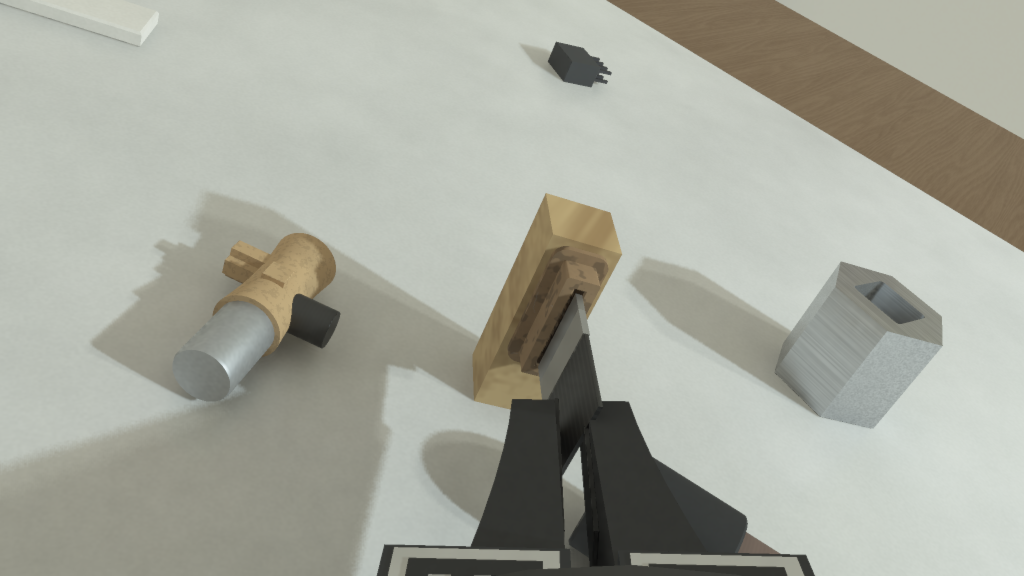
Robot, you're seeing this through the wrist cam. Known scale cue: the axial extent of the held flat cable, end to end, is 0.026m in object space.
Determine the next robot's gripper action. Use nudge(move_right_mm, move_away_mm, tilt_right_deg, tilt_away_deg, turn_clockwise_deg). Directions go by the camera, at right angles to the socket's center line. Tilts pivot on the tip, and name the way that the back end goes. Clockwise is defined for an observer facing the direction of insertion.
nudge(0.1, -0.1, 0, 0, 0)

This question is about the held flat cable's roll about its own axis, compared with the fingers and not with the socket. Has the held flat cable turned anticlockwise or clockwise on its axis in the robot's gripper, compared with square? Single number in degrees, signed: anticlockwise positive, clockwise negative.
-21
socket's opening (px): (559, 330)
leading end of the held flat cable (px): (559, 331)
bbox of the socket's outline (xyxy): [535, 290, 584, 368]
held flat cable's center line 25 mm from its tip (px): (576, 442)
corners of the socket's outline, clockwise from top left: (574, 290), (584, 292), (545, 368), (535, 366)
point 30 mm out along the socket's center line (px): (581, 467)
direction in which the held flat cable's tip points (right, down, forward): [-0.06, -0.59, 0.80]
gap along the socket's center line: 0.2 mm
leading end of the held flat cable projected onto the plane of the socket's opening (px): (559, 331)
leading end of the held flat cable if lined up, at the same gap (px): (559, 331)
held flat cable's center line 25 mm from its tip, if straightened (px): (577, 442)
